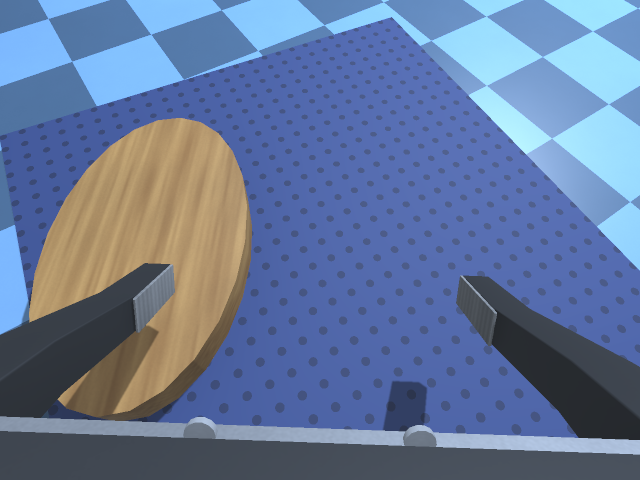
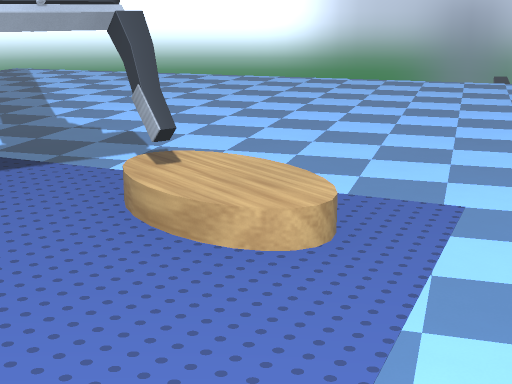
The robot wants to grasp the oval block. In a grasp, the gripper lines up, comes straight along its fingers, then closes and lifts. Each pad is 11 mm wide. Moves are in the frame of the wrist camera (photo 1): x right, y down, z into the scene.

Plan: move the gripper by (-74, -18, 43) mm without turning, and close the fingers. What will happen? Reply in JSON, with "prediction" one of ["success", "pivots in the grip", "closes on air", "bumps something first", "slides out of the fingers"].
{"prediction": "success"}

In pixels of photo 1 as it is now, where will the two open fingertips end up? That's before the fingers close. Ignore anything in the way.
(52, 232) and (272, 241)

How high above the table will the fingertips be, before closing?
8 mm

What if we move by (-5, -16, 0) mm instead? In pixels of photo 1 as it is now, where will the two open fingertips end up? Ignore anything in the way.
(160, 235) and (443, 246)

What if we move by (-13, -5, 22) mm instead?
(162, 261) and (408, 271)

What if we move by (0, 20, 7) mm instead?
(180, 328) and (451, 338)

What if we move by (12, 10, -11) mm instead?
(196, 310) and (502, 322)

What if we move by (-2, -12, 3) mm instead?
(172, 246) and (450, 257)
